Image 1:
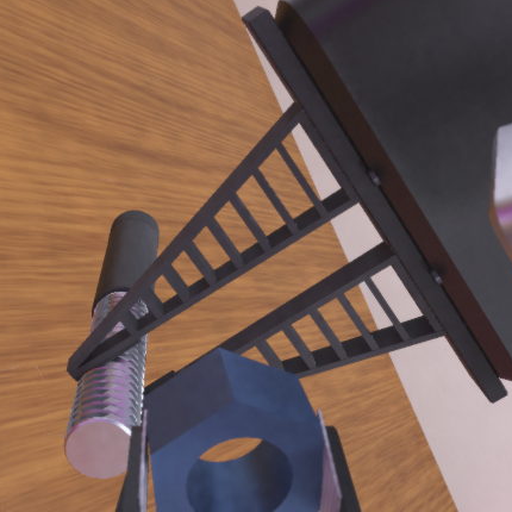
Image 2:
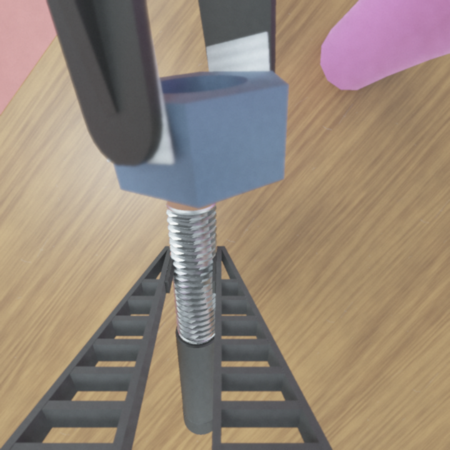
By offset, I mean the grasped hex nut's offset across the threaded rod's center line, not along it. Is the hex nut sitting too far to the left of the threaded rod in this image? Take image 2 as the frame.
No
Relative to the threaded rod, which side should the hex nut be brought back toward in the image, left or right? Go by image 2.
Left
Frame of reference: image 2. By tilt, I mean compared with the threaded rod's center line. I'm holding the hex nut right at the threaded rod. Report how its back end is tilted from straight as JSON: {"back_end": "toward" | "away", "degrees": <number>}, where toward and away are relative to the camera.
{"back_end": "toward", "degrees": 5.4}
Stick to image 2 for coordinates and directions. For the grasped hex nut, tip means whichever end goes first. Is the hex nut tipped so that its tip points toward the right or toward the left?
Its tip points toward the right.
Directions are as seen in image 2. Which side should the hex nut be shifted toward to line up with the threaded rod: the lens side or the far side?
the far side
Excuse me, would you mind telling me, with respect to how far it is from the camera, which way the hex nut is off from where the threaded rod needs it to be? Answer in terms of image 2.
Too near the camera
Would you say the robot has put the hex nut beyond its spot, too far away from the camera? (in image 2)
No
